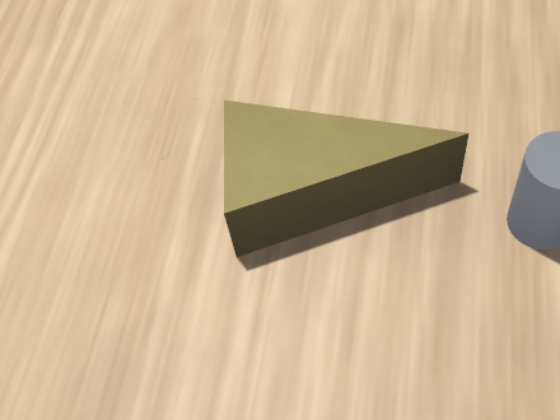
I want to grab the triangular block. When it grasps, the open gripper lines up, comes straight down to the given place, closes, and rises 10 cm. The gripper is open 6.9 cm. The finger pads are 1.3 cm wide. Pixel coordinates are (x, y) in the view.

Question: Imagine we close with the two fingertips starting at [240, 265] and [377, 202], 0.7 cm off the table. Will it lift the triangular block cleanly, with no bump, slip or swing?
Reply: No.
